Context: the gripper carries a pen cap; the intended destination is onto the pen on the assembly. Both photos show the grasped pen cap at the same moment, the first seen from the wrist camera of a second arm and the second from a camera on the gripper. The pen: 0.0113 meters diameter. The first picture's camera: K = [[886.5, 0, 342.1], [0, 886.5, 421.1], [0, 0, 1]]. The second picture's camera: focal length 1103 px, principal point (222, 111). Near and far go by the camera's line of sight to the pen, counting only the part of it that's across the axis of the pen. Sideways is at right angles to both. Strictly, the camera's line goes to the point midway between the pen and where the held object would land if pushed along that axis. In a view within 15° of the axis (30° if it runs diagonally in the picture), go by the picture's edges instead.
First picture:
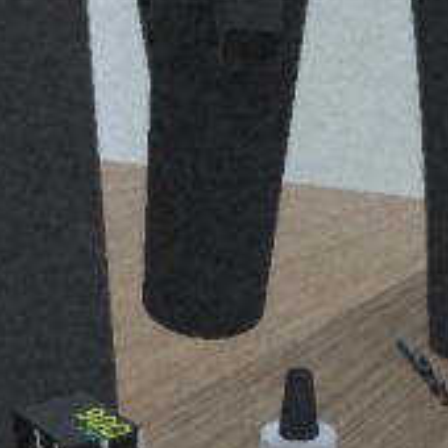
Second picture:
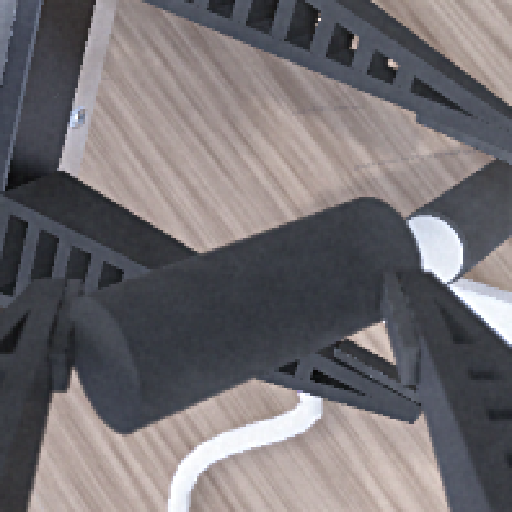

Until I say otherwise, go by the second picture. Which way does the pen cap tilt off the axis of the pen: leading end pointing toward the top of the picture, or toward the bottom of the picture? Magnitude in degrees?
10° down
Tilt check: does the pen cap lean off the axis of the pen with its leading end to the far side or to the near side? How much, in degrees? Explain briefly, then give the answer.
If it were straight, the pen cap would be seen about 35° from end-on
It's seen about 51° from end-on
Its back end leans 51 - 35 = 16° to the far side, so its leading end points to the near side
Answer: 16° to the near side
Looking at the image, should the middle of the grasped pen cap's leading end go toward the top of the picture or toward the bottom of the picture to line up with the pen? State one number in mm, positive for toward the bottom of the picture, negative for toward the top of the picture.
3.5
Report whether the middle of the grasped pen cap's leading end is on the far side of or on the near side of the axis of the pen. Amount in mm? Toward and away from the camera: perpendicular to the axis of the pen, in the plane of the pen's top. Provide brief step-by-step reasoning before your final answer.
The second picture: leading end at (381, 254), pen at (361, 299)
The first picture: leading end at (204, 304), pen at (299, 372)
Let g be the gap along the axis, d the offset away from the second picture's camera, and s the offset downward in the second picture
s ≈ -3.5 mm
In the second picture it looks -5.6 mm out along the axis: 0.6 g + 0.8 d + 0.01 s = -5.6
In the first picture it looks 8.7 mm out along the axis: 0.93 g - 0.19 d + 0.3 s = 8.7
Solving: g = 7.9 mm, d = -12.9 mm
Answer: 12.9 mm to the near side
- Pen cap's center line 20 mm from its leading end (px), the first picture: (216, 163)
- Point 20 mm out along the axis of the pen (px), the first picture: (301, 220)
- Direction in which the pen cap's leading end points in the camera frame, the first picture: [-0.17, 0.75, 0.64]
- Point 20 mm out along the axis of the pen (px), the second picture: (286, 354)
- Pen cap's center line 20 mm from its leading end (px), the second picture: (261, 301)
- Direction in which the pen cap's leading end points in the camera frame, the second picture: [0.81, -0.22, 0.55]
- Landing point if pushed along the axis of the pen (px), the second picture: (408, 235)
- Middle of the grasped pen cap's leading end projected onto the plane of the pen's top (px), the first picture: (205, 360)
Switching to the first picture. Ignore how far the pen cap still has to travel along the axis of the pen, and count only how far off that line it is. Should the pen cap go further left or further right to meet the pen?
right
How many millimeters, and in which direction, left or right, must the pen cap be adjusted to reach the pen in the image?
12.5 mm, right
